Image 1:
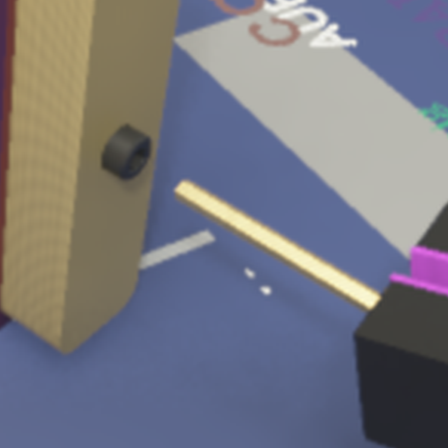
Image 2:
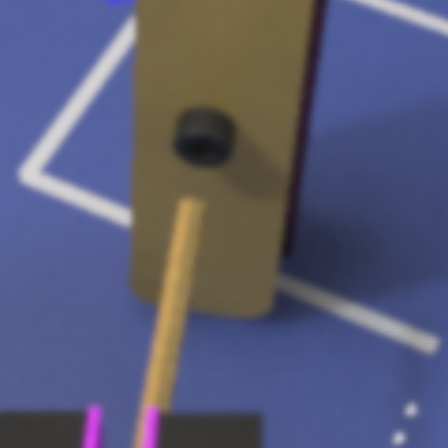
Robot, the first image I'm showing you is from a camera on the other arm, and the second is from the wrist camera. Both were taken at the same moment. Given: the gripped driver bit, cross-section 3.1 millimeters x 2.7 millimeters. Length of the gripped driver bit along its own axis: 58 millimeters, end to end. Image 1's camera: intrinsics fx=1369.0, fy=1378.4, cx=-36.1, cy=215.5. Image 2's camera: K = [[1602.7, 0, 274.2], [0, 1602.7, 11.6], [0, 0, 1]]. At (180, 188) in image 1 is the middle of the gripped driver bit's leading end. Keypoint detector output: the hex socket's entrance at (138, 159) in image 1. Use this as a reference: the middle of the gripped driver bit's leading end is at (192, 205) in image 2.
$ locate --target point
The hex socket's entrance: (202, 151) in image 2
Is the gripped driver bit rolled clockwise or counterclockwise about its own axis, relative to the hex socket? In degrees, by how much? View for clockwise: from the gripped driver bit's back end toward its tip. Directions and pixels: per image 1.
Unclear from this view: somewhere between 17° clockwise and 21° counterclockwise. I'd look again from closer, or from another side.

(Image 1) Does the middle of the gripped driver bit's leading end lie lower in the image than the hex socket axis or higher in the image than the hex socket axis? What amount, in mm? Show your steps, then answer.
Tip at (180, 188), hex socket at (138, 159)
Gap along the axis ≈ 7.4 mm
Pushed straight in, it lands at (137, 163)
Its miss has a component of 3.1 px down in the image
Scale that way ≈ 7.3 px/mm
Offset = 3.1 / 7.3 = 0.4 mm
Answer: lower, 0.4 mm

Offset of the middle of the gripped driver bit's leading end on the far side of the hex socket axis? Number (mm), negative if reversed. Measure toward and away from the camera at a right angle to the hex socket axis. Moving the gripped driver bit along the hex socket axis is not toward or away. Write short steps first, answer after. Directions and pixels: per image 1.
Image 1: tip at (180, 188), hex socket at (138, 159)
Image 2: tip at (192, 205), hex socket at (202, 151)
Let g be the gap along the axis, d the offset away from image 1's camera, and s the offset downward in image 1
s ≈ 0.4 mm
In image 1 it looks 6.9 mm out along the axis: 0.91 g + 0.41 d = 6.9
In image 2 it looks 0.0 mm across the axis (right is positive): 0.74 d - 0.67 s = 0.0
Solving: g = 7.4 mm, d = 0.4 mm
Answer: 0.4

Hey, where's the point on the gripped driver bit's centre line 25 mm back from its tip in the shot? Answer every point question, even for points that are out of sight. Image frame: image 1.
(338, 282)

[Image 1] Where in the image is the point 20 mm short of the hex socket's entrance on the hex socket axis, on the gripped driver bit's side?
(258, 231)

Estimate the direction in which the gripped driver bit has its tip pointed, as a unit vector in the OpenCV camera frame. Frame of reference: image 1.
[-0.72, -0.48, 0.49]

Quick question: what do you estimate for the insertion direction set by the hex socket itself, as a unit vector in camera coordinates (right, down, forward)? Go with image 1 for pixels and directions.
[-0.72, -0.48, 0.49]

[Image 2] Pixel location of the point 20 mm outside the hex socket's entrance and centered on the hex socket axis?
(176, 295)

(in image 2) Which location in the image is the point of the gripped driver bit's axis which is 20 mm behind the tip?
(165, 358)

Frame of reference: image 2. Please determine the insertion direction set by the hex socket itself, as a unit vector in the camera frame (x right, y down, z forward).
[0.11, -0.71, 0.70]

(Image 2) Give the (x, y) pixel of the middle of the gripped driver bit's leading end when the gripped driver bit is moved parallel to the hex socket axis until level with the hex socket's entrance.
(201, 154)
